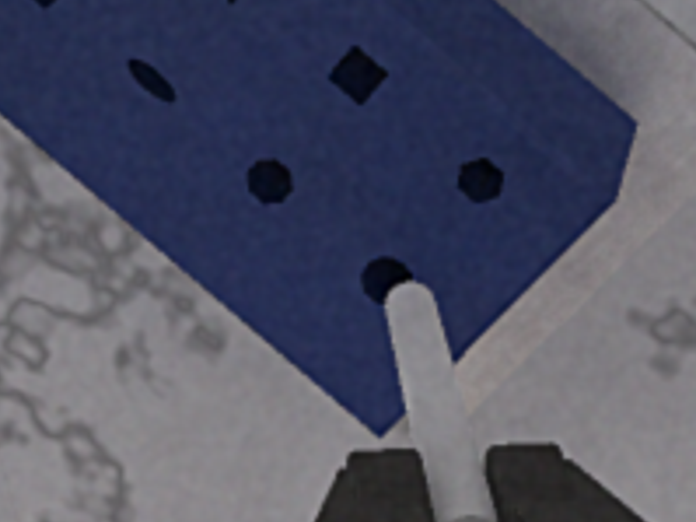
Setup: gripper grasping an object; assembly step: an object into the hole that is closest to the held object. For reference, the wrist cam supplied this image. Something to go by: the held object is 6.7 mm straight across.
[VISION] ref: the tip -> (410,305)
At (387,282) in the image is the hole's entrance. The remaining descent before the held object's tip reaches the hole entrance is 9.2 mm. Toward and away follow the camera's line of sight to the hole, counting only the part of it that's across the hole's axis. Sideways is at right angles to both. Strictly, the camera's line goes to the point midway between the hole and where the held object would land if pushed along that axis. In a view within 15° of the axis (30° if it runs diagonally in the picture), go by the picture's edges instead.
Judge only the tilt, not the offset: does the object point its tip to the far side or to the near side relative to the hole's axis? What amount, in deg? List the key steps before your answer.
Tip at (410,305)
50 mm back along its center line: (454,486)
If it were straight, that would be at (312,482)
The difference has a component of 57.8 px to the near side
At about 8.1 px/mm, that's 57.8 / 8.1 = 7.1 mm
Its back end leans asin(7.1 / 50) = 8° that way, so its tip points to the far side
Answer: far side, 8 deg
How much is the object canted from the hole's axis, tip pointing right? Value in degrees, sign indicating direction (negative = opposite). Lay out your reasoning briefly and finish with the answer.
Tip at (410,305)
50 mm back along its center line: (454,486)
If it were straight, that would be at (312,482)
The difference has a component of 124.2 px right
At about 9.54 px/mm, that's 124.2 / 9.54 = 13.0 mm
Its back end leans asin(13.0 / 50) = 15° that way, so its tip points left
Answer: -15
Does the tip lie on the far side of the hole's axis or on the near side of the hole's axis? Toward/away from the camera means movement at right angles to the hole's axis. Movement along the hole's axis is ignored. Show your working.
Tip at (410,305), hole at (387,282)
Gap along the axis ≈ 9.2 mm
Pushed straight in, it lands at (423,280)
Its miss has a component of 19.5 px to the near side
Scale that way ≈ 6.45 px/mm
Offset = 19.5 / 6.45 = 3.0 mm
Answer: near side
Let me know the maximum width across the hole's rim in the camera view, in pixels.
53 px
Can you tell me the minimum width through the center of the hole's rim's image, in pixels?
47 px
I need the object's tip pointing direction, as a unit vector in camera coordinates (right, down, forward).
[0.00, -0.35, 0.94]
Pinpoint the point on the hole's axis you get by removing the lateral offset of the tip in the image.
(372,306)
